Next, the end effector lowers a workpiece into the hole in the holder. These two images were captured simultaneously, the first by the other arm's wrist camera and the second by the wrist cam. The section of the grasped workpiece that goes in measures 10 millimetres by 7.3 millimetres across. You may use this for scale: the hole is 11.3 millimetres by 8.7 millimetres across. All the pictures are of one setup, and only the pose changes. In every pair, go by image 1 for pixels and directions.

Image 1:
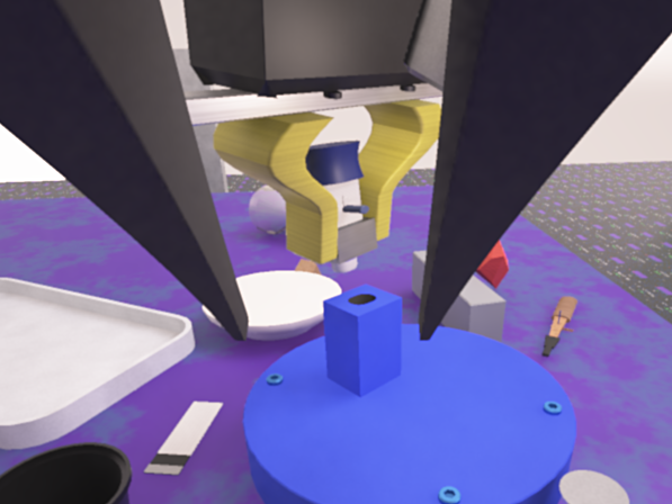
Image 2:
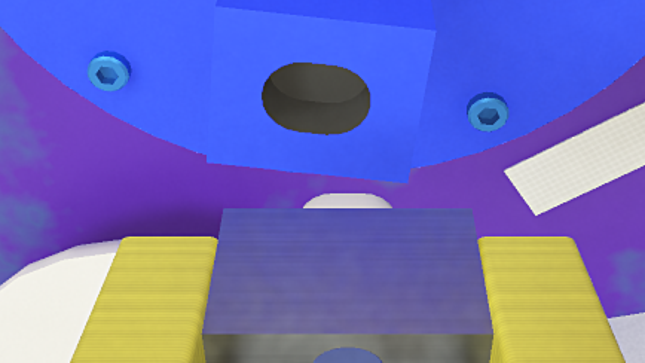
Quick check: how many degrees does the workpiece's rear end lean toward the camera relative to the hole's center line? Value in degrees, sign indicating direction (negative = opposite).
-3
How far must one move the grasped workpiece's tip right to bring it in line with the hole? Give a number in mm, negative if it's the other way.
5.8
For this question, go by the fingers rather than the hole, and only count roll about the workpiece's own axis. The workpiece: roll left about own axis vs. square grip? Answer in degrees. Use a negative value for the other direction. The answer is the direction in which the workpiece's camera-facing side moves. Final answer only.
0
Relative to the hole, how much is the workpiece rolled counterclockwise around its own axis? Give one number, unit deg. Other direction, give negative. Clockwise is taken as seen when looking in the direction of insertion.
7
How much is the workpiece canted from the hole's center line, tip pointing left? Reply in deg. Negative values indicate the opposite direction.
-5
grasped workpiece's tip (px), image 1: (345, 269)

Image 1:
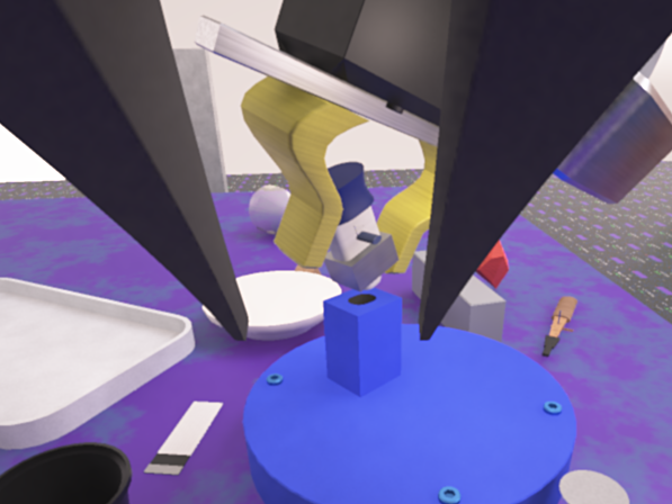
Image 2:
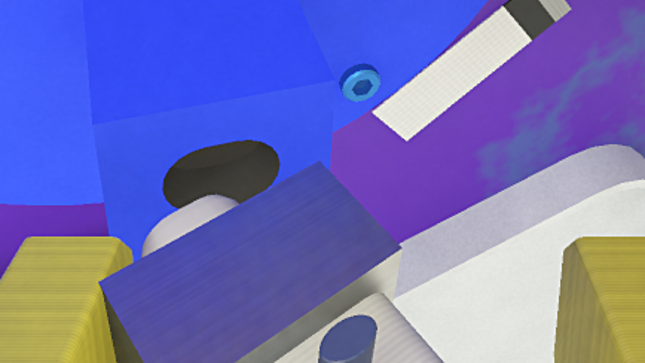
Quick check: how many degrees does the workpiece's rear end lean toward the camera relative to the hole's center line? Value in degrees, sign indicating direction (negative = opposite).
13
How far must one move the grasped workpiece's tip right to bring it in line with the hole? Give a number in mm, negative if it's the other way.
-2.9
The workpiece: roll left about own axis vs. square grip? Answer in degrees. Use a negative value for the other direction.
6
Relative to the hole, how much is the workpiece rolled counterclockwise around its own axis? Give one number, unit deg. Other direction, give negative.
-1
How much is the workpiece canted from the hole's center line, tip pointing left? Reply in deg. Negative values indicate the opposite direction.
-16
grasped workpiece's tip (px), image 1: (369, 283)

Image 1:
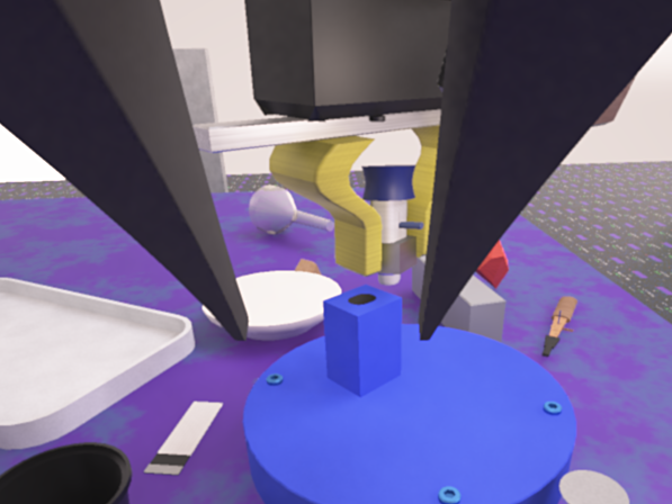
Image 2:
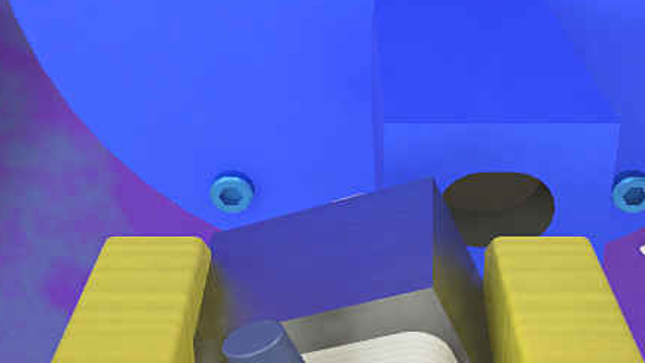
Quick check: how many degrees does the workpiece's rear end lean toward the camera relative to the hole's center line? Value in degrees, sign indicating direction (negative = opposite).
-8
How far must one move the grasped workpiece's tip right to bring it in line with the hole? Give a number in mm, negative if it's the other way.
-10.1
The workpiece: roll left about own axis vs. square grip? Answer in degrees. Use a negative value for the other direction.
-23
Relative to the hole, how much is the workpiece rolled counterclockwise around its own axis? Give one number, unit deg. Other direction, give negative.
23
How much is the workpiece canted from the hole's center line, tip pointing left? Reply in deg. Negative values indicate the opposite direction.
0
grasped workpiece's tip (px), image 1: (389, 282)

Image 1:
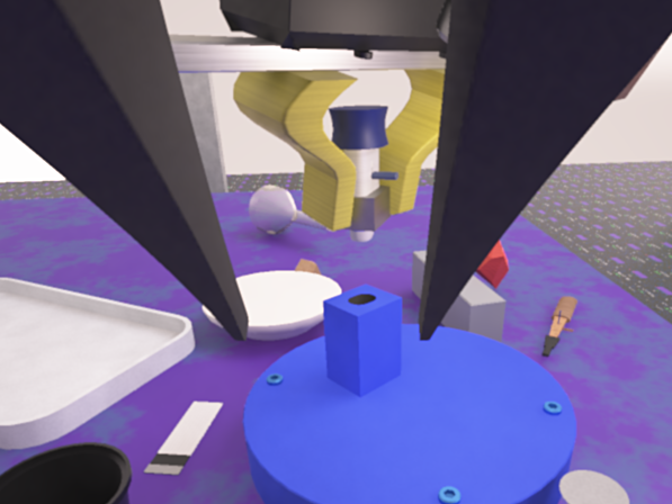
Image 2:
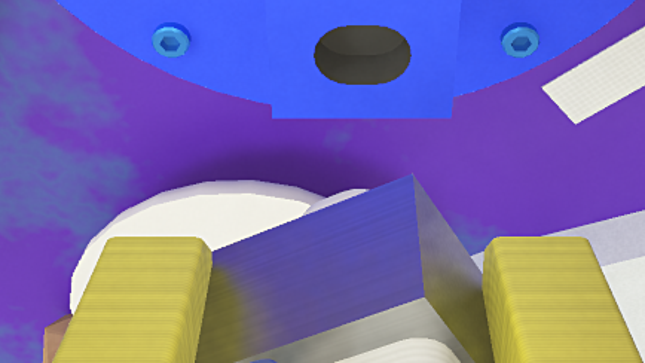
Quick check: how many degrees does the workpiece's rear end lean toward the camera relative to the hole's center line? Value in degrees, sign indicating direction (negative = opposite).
0
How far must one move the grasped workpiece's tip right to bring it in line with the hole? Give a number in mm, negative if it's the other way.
-0.5
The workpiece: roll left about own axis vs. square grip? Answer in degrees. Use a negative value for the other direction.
-29
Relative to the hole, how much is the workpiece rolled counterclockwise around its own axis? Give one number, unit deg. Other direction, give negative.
29
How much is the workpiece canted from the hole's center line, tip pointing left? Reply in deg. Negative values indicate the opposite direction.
0
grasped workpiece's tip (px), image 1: (361, 238)

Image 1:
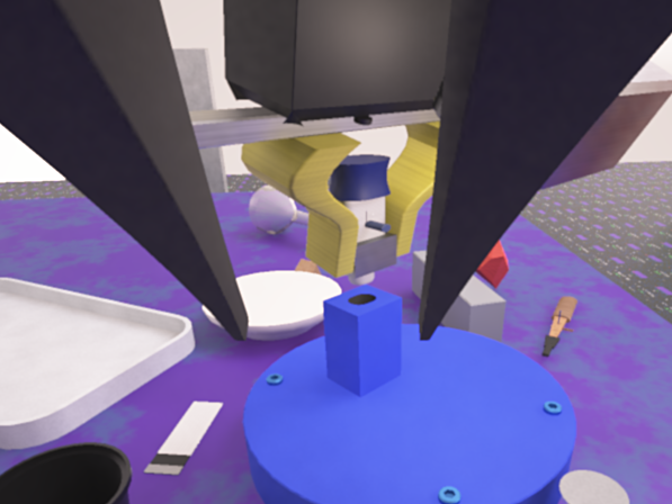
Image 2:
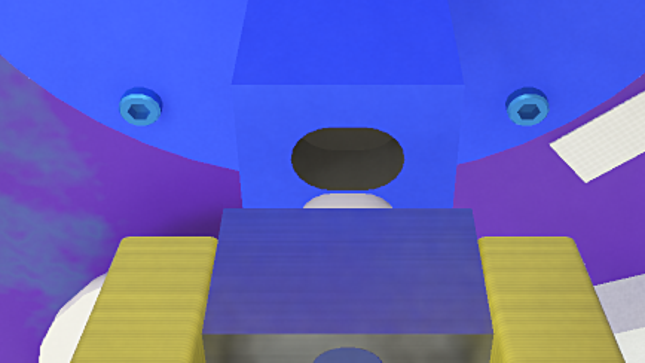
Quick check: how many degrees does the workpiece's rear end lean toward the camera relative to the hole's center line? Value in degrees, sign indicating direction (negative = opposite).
0
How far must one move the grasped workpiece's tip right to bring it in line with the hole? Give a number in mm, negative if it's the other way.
0.0
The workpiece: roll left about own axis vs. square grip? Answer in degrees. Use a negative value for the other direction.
0
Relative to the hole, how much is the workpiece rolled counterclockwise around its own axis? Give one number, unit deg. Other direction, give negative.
0
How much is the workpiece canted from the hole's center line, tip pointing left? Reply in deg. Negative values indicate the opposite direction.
0
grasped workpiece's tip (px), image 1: (361, 280)
